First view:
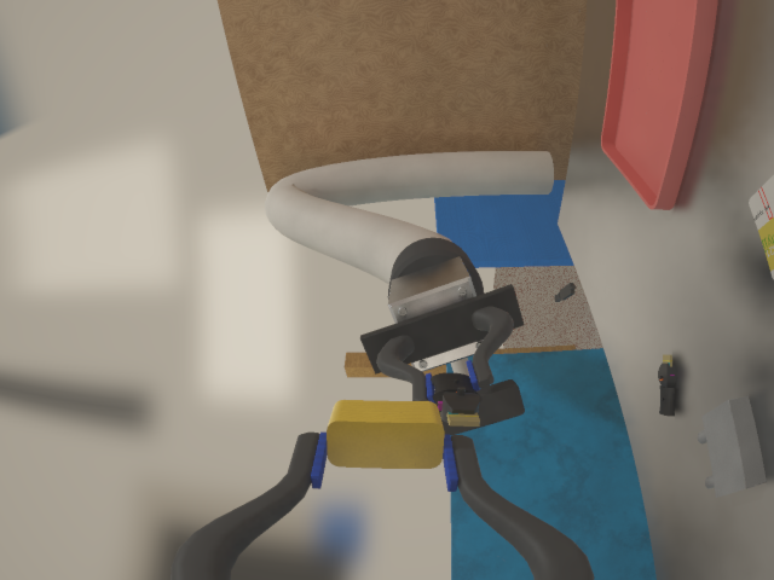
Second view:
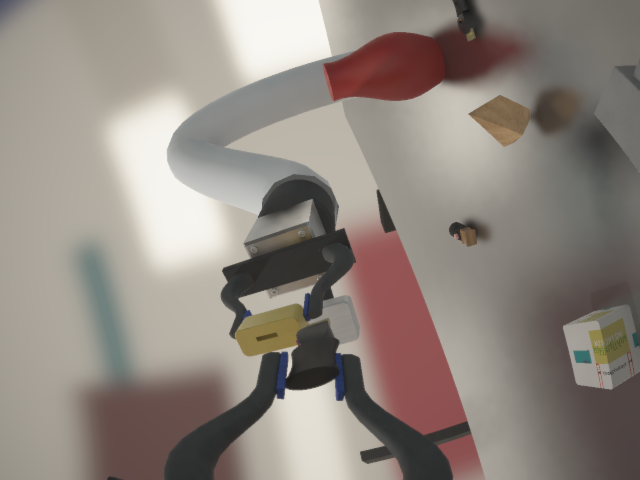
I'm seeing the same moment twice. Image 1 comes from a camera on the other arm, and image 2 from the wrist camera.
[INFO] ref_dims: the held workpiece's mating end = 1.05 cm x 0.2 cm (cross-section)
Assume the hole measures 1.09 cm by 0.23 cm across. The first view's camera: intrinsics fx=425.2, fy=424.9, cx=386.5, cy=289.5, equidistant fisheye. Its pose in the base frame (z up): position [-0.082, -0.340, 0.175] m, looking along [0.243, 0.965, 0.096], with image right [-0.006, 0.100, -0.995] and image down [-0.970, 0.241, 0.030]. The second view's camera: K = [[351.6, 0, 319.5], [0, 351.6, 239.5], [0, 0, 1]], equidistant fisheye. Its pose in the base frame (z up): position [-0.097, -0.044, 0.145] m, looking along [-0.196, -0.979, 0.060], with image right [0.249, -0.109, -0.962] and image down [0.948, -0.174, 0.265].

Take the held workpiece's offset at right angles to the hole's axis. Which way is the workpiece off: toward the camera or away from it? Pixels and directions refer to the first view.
Away from the camera, 8.3 mm.
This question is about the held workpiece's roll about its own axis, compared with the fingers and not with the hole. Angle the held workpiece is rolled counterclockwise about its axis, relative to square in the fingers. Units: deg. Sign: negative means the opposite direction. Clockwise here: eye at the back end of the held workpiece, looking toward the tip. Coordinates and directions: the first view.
24
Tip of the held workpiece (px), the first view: (464, 423)
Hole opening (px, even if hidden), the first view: (383, 424)
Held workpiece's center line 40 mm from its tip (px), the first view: (453, 383)
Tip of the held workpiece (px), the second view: (318, 323)
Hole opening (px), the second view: (266, 337)
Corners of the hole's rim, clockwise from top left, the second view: (255, 337), (276, 332), (278, 336), (257, 341)
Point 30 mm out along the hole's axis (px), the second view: (250, 371)
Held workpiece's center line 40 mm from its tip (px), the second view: (311, 374)
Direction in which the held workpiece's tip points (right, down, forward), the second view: [0.05, -0.20, 0.98]
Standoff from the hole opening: 6.1 mm
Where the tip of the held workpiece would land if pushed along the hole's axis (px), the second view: (319, 317)
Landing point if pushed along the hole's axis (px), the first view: (467, 431)
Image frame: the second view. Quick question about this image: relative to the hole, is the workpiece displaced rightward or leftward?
It's displaced rightward.
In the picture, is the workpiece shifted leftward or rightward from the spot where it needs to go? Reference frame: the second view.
It's shifted rightward.
